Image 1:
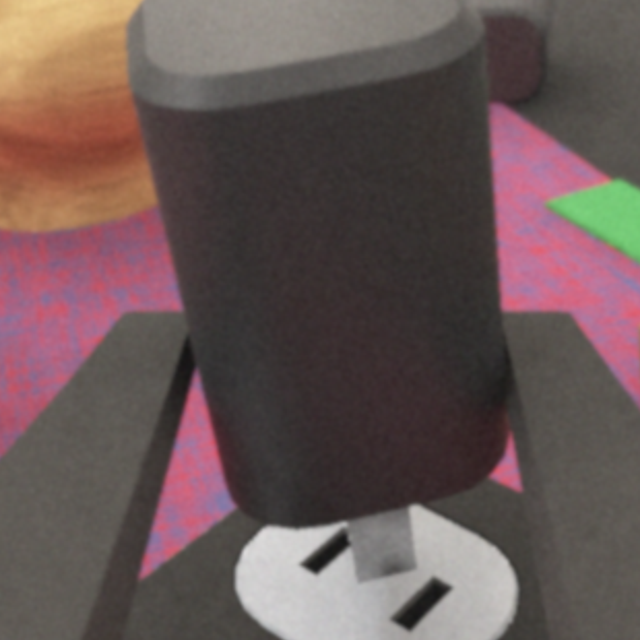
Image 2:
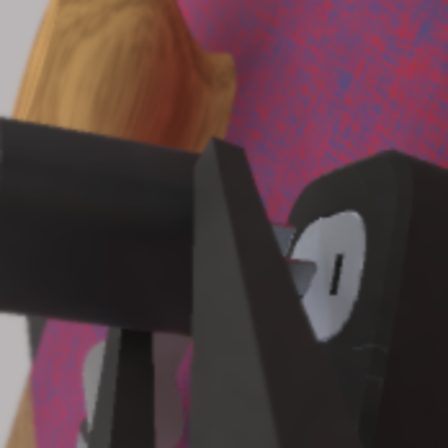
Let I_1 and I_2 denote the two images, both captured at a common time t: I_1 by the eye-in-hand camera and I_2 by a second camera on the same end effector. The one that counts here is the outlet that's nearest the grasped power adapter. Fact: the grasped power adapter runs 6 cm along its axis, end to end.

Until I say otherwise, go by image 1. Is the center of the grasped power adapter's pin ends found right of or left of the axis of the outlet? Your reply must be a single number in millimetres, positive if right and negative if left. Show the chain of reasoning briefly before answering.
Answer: Leading end at (373, 528), outlet at (374, 575)
Gap along the axis ≈ 3.4 mm
Pushed straight in, it lands at (374, 552)
Its miss has a component of 1.4 px right
Scale that way ≈ 9.23 px/mm
Offset = 1.4 / 9.23 = 0.2 mm
=> 0.2
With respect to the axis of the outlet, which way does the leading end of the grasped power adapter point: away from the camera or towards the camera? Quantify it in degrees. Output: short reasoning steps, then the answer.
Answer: If it were straight, the grasped power adapter would be seen about 48° from end-on
It's seen about 43° from end-on
Its rear end leans 48 - 43 = 5° towards the camera, so its leading end points away from the camera
=> 5° away
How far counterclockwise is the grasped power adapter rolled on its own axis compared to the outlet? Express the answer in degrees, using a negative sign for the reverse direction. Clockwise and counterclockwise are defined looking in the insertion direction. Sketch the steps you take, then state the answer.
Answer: Across its leading end, its midline runs from (345, 535) to (401, 521)
Matched to the outlet, that would run from (355, 547) to (391, 510)
So it's rolled about 39° clockwise
=> -39
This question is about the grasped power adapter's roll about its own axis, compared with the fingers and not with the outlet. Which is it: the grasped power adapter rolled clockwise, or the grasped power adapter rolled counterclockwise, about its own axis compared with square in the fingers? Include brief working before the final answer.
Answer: Across its leading end, its midline runs from (345, 535) to (401, 521)
Square in the fingers, that would run from (344, 530) to (402, 526)
So it's rolled about 12° counterclockwise
=> Counterclockwise
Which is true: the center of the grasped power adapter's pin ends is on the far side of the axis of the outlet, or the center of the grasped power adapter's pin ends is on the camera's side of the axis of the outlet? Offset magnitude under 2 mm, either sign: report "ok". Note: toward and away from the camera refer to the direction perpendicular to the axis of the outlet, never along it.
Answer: Far side
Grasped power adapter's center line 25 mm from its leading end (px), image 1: (345, 346)
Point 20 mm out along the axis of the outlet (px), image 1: (366, 422)
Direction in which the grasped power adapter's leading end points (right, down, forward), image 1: [0.11, 0.86, 0.50]
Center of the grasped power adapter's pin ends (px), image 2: (300, 259)
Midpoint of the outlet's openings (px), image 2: (319, 277)
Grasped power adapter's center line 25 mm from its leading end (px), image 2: (173, 240)
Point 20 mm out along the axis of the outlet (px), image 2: (221, 249)
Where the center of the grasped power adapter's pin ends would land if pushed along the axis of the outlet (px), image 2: (316, 264)
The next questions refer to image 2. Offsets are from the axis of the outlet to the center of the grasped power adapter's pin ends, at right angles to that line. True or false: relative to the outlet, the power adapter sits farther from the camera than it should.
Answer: True
